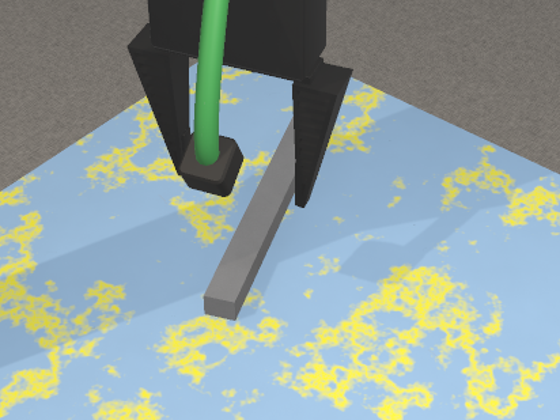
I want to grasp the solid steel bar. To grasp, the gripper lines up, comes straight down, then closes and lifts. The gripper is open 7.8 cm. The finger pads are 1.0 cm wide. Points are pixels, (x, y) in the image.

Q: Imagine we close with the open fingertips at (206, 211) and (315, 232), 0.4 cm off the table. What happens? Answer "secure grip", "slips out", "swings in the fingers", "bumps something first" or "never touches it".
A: secure grip
